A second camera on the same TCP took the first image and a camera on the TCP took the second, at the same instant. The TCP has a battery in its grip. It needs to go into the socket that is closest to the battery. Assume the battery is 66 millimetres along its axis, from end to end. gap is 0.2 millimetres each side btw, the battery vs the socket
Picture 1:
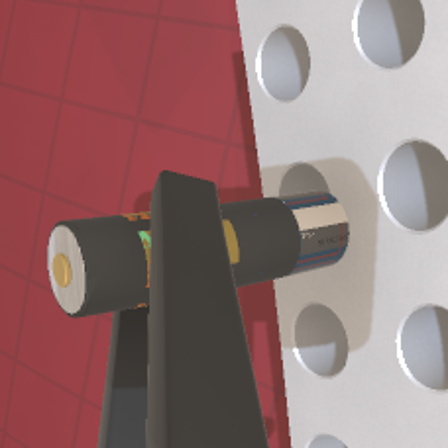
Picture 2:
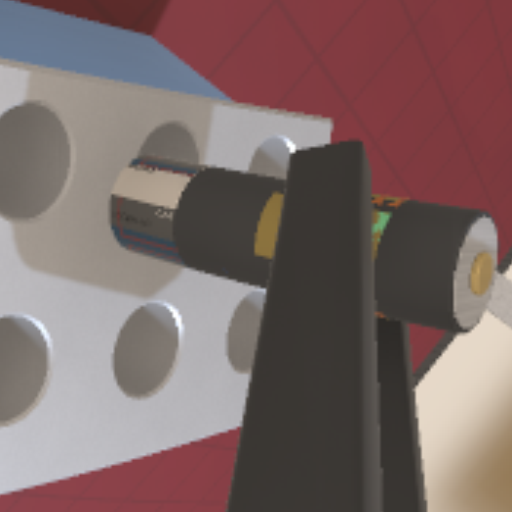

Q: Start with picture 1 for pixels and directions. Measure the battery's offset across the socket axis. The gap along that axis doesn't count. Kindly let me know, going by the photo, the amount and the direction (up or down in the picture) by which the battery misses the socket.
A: Down, 7 mm

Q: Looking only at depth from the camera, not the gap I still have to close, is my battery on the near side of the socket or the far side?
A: It's on the near side.

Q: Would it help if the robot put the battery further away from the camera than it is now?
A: Yes

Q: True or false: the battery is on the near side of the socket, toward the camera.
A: True
